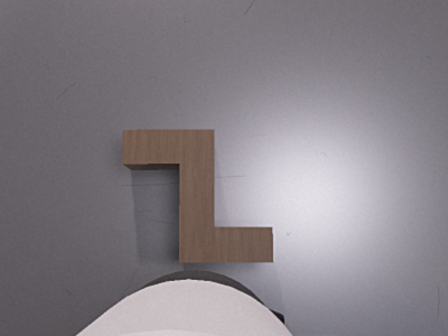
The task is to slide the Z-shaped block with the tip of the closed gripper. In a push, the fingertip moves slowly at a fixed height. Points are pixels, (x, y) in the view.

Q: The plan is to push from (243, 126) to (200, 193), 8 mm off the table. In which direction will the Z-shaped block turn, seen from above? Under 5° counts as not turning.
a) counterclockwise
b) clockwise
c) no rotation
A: a
